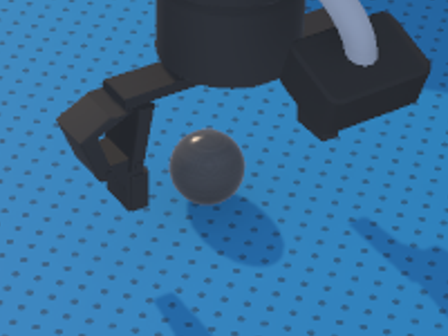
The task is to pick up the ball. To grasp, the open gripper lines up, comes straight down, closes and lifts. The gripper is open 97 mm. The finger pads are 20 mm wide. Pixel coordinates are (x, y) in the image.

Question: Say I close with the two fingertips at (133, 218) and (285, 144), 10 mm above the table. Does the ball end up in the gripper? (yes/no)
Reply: yes
